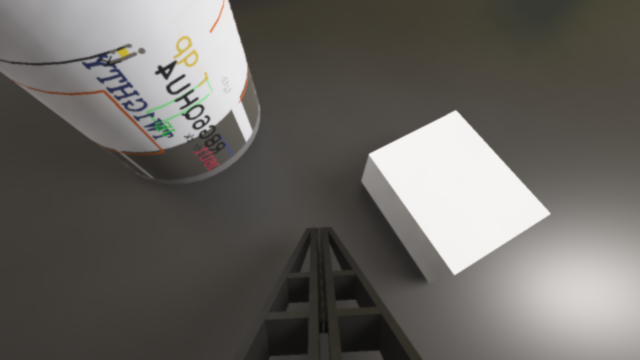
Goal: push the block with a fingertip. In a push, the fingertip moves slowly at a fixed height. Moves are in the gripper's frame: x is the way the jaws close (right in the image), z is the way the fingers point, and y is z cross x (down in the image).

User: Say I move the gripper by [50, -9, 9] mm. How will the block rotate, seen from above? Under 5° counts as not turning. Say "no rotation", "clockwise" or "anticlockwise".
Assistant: no rotation

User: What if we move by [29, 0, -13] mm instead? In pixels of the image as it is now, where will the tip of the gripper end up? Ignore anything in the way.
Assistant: [406, 248]

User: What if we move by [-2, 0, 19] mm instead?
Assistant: [313, 210]

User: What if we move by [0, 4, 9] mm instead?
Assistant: [319, 228]
